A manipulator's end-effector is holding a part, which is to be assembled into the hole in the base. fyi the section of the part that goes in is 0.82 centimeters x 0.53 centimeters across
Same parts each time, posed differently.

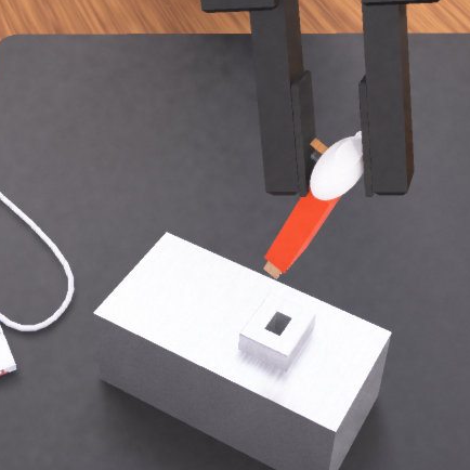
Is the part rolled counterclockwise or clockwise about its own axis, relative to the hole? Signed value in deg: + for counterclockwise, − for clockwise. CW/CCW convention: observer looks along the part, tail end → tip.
-5
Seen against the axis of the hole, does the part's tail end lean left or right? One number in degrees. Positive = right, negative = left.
15
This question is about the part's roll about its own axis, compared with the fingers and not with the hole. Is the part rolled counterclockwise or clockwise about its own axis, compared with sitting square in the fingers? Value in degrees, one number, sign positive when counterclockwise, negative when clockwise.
-27
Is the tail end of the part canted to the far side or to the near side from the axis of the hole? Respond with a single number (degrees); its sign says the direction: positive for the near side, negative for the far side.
13
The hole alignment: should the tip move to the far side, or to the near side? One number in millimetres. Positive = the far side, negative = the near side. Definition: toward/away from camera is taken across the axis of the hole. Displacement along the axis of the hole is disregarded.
0
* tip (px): [276, 266]
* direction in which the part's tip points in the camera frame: [-0.31, 0.58, 0.76]
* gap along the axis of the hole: 28 mm

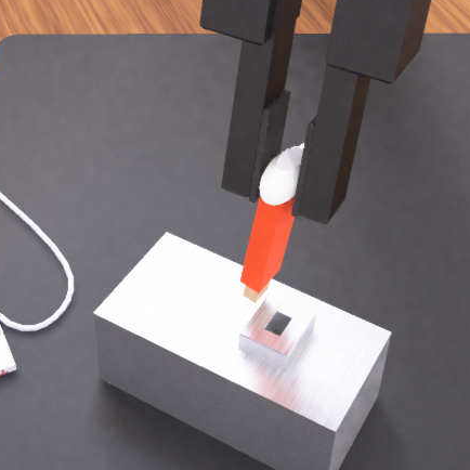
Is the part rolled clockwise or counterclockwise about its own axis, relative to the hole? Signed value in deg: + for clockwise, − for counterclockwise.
4
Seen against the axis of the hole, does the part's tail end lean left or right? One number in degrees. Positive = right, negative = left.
7
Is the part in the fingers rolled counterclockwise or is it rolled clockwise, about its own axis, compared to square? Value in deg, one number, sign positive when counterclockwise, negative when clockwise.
-9
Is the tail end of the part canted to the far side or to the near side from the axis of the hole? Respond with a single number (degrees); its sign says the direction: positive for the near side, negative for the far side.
3
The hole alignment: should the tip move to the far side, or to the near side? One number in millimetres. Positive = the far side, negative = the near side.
-10
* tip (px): [255, 292]
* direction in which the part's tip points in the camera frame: [-0.19, 0.73, 0.66]
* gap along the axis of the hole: 3 mm

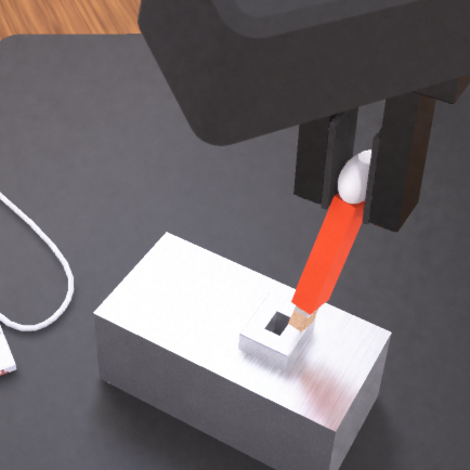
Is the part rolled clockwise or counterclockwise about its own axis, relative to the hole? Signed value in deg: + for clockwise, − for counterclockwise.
6
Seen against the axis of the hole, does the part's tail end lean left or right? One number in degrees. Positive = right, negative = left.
14
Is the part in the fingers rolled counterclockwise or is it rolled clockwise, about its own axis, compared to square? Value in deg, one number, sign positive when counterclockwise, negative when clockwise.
-3
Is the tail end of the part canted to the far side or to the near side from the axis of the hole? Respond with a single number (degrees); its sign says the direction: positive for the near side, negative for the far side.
-15
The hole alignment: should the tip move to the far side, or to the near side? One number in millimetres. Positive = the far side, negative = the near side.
3
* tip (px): [300, 323]
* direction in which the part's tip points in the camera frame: [-0.32, 0.86, 0.39]
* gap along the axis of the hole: 5 mm

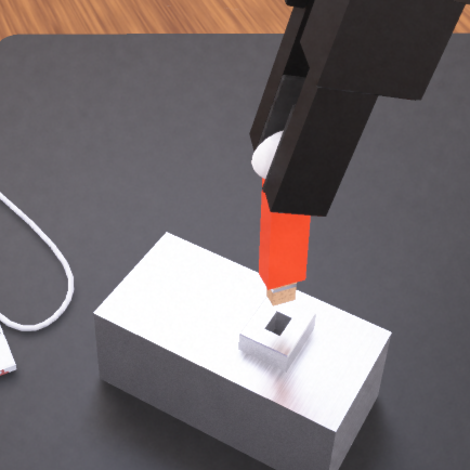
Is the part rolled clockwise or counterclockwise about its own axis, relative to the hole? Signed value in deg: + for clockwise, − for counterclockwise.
39
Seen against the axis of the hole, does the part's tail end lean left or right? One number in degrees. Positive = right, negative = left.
-2
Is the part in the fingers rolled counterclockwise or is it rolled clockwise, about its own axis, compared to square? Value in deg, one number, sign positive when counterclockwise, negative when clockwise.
12
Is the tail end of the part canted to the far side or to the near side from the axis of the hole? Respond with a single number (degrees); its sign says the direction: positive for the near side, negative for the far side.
-5
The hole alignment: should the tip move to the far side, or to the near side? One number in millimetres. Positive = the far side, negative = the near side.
0
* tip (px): [280, 298]
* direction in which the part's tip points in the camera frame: [-0.05, 0.83, 0.56]
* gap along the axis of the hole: 13 mm

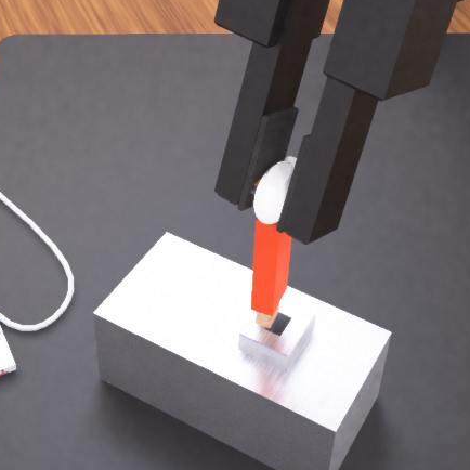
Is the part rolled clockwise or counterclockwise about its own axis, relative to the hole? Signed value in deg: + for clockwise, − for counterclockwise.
-7
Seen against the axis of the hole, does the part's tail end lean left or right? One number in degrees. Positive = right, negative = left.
0
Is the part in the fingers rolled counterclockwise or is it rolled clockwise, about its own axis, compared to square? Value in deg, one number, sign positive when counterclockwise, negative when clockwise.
16
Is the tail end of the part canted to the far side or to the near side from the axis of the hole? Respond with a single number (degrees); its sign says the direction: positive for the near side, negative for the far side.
0
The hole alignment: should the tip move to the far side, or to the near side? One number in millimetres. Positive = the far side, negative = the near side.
-2
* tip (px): [267, 317]
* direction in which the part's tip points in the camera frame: [-0.07, 0.78, 0.63]
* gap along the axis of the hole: 0 mm
